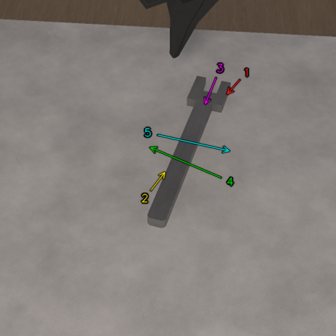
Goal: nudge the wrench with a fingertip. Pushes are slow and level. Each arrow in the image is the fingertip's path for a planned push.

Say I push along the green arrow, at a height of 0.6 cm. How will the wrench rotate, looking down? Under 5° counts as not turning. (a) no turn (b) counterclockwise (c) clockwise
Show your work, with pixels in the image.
The push goes from [220, 177] to [150, 147].
In the image, it goes mostly left.
The center of mass is at [190, 139].
The push's line passes below the center of mass.
Pushing left, below the center of mass, turns it clockwise.
Answer: c
